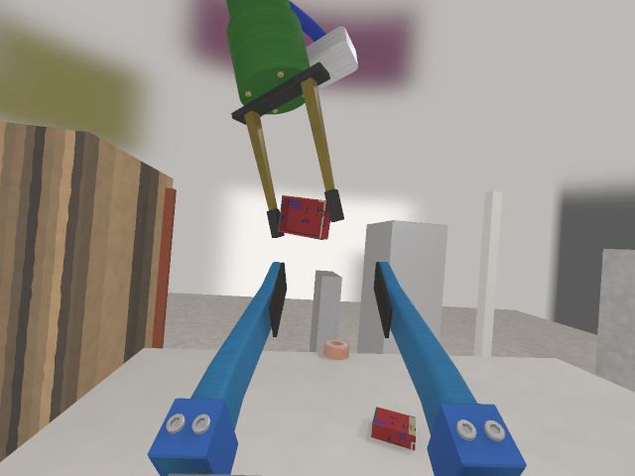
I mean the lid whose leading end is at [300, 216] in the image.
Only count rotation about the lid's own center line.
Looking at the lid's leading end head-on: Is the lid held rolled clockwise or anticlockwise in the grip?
clockwise
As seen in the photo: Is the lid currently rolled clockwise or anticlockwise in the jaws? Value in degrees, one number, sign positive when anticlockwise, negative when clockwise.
-22.3
